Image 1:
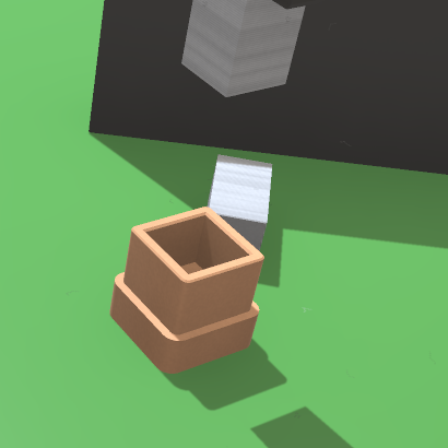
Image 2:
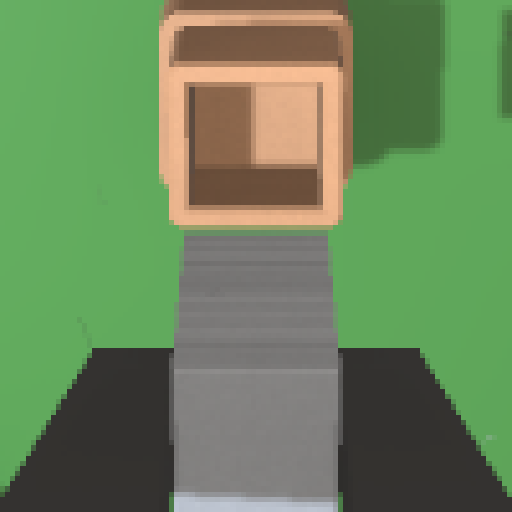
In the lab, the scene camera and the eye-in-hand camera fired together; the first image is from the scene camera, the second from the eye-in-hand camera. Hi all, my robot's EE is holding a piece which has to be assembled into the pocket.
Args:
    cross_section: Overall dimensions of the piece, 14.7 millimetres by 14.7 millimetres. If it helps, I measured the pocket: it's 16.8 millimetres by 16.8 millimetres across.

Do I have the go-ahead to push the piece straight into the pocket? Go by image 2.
Yes. It's lined up and straight, so slide it straight in.

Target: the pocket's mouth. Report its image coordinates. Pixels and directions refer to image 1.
x=197, y=241

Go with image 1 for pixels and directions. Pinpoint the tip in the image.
x=232, y=74

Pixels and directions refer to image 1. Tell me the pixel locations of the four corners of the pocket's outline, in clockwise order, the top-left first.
x=145, y=230, x=205, y=213, x=250, y=253, x=188, y=272

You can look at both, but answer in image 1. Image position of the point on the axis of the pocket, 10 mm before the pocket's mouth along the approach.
x=205, y=204

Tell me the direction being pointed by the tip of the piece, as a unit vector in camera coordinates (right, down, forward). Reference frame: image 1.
[-0.07, 0.75, 0.65]

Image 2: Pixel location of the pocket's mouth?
x=255, y=147

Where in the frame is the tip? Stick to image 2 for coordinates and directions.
x=255, y=296

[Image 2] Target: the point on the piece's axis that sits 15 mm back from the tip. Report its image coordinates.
x=255, y=367

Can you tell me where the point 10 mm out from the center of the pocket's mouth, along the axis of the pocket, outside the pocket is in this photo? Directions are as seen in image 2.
x=255, y=178

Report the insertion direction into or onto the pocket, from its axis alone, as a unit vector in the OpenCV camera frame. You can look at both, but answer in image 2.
[0.00, -0.27, 0.96]

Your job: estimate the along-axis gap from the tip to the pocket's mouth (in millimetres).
40.9

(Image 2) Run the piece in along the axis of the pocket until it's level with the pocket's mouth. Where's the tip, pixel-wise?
x=255, y=148

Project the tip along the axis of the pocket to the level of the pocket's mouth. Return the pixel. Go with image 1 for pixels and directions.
x=197, y=241
